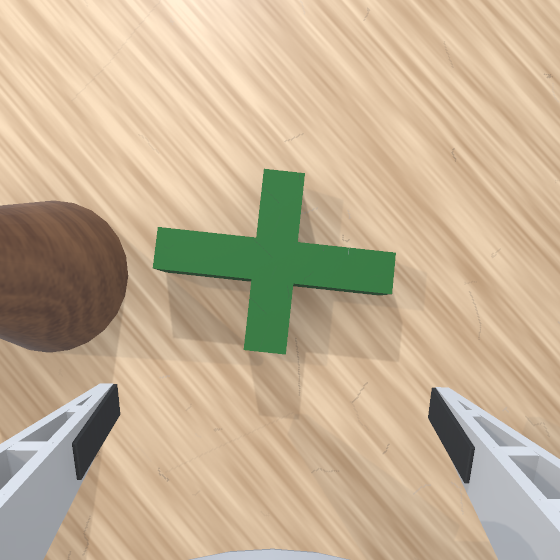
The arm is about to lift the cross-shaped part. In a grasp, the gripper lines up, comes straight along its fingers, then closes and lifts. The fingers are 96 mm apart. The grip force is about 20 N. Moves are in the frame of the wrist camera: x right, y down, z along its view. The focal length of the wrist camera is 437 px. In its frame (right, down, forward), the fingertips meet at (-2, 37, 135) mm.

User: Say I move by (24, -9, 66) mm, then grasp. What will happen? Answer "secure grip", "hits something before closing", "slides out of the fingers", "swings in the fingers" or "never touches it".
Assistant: secure grip

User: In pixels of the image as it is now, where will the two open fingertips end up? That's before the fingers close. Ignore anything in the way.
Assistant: (223, 340) and (431, 343)

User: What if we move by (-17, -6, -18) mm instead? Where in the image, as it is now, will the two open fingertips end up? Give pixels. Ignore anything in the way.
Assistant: (30, 394) and (389, 398)

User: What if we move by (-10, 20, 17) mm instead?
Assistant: (108, 443) and (384, 446)
